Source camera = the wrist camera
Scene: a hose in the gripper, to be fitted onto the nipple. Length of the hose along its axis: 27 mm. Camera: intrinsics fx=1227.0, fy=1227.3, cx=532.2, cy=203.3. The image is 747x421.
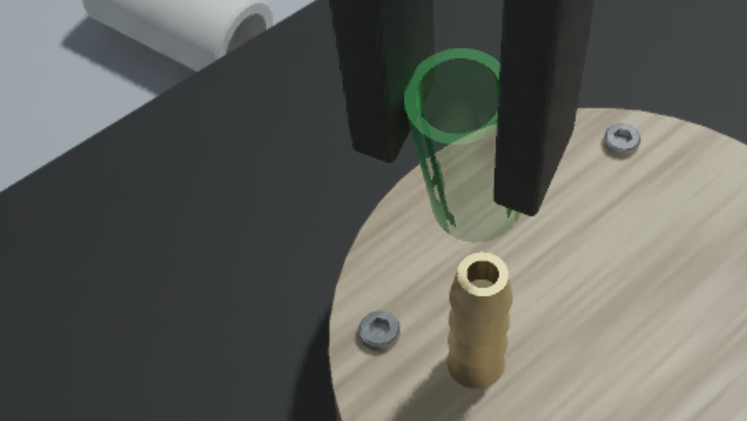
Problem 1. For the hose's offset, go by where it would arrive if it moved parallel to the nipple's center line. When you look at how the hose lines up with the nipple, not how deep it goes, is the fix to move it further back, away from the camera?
No

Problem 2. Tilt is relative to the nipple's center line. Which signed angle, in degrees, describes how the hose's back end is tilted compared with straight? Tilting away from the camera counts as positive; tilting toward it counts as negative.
-11°

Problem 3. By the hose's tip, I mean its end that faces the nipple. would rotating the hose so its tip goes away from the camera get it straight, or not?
no

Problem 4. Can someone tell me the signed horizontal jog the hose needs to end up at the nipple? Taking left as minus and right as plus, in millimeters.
+1.3 mm

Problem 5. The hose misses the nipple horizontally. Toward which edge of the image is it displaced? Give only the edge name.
left

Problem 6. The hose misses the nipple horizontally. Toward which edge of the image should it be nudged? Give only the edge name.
right

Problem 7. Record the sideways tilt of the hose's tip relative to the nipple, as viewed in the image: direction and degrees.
Right, 6°

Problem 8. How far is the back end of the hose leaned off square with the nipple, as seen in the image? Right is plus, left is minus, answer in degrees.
-6°
